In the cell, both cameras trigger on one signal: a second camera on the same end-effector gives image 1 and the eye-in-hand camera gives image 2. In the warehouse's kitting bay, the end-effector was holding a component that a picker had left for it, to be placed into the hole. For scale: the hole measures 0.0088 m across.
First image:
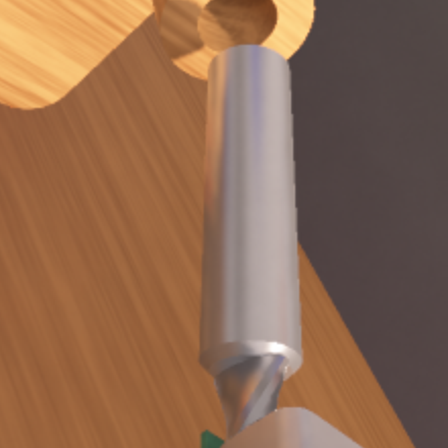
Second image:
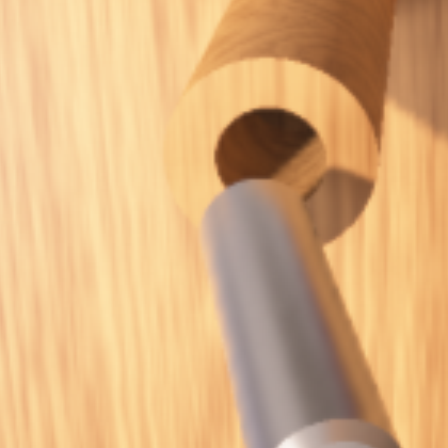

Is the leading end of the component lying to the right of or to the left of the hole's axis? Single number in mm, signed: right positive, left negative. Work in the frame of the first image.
0
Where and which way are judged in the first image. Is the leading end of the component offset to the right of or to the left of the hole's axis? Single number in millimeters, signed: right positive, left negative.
0
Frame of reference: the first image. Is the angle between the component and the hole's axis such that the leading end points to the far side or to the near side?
Near side
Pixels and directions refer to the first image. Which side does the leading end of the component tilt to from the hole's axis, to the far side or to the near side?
Near side
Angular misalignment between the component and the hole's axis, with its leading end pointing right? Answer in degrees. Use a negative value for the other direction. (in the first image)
+14
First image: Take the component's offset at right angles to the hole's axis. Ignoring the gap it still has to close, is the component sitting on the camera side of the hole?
Yes
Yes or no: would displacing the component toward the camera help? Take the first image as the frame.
No
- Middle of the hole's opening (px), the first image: (237, 21)
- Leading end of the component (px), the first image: (248, 66)
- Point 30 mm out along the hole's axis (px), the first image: (314, 240)
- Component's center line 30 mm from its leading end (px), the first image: (250, 360)
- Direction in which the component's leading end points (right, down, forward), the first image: [0.03, -0.80, 0.61]
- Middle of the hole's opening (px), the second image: (270, 159)
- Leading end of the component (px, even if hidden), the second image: (254, 224)
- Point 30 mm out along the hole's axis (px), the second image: (208, 366)
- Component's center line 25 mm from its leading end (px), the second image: (315, 427)
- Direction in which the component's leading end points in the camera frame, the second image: [-0.25, -0.31, 0.92]
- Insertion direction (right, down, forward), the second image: [0.01, -0.30, 0.96]
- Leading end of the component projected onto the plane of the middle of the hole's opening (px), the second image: (268, 176)
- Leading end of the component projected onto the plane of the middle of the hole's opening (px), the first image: (230, 13)
